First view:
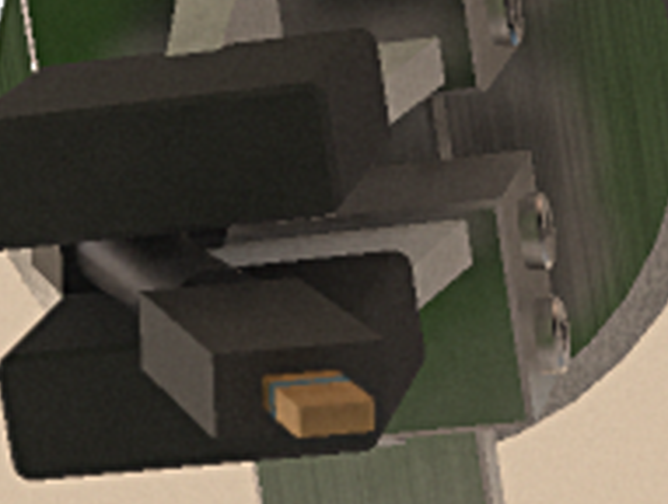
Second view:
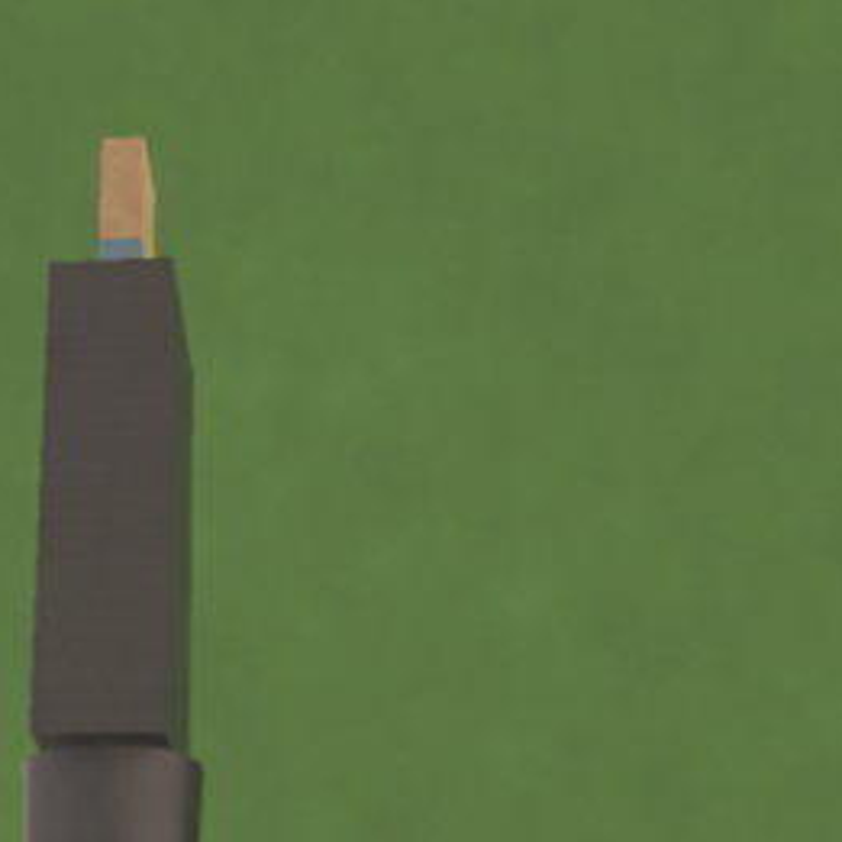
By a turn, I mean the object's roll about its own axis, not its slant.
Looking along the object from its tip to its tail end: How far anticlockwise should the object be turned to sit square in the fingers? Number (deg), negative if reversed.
+7.2

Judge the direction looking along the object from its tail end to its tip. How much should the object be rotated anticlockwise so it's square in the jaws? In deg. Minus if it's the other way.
-7.2

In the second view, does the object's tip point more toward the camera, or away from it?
Away

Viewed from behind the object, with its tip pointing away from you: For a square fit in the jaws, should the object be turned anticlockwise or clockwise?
Clockwise
